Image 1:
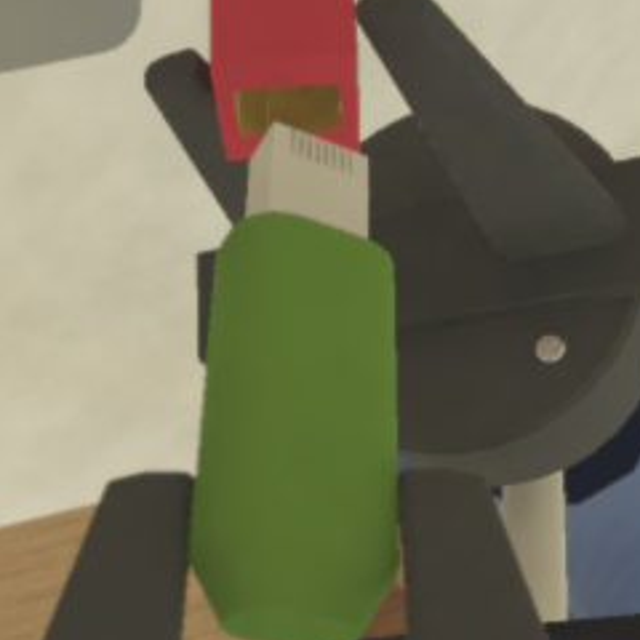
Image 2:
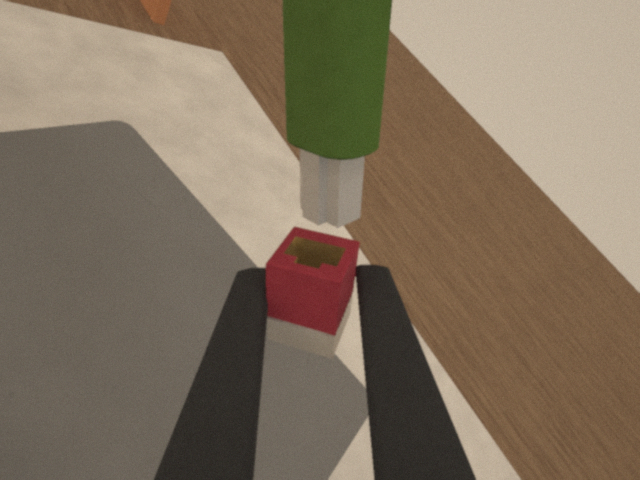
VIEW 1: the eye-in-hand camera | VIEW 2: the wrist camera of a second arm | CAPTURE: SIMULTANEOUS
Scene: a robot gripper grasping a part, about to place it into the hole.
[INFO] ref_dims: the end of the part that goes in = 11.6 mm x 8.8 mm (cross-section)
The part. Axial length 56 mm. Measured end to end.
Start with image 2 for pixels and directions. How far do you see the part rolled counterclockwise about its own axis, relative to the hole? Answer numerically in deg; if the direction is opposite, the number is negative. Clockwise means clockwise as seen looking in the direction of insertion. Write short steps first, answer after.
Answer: Across its tip, its midline runs from (314, 220) to (344, 208)
Matched to the hole, that would run from (323, 223) to (335, 205)
So it's rolled about 29° clockwise
So: -29

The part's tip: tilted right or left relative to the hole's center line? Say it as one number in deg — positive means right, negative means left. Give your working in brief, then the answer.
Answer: Tip at (329, 214)
30 mm back along its center line: (334, 60)
If it were straight, that would be at (341, 62)
The difference has a component of 7.5 px left
At about 5.79 px/mm, that's 7.5 / 5.79 = 1.3 mm
Its back end leans asin(1.3 / 30) = 2° that way, so its tip points right
So: 2

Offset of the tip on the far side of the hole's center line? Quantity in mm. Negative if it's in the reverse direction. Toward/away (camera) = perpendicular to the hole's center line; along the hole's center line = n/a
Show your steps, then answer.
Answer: Image 2: tip at (329, 214), hole at (315, 250)
Image 1: tip at (308, 157), hole at (288, 110)
Let g be the gap along the axis, d the offset away from image 2's camera, and s the offset to the right in image 2
s ≈ 2.6 mm
In image 2 it looks 8.0 mm out along the axis: 0.81 g + 0.58 d - 0.01 s = 8.0
In image 1 it looks 5.2 mm out along the axis: 0.7 g - 0.67 d - 0.23 s = 5.2
Solving: g = 9.2 mm, d = 1.0 mm
So: 1.0

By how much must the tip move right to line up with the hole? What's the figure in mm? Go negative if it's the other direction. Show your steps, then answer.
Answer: Tip at (329, 214), hole at (315, 250)
Gap along the axis ≈ 9.2 mm
Pushed straight in, it lands at (326, 248)
Its miss has a component of 11.4 px right
Scale that way ≈ 4.43 px/mm
Offset = 11.4 / 4.43 = 2.6 mm
So: -2.6

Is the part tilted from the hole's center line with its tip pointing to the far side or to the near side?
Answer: near side
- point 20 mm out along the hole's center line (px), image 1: (292, 244)
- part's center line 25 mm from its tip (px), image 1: (302, 338)
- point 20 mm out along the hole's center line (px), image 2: (320, 168)
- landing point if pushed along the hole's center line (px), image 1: (306, 98)
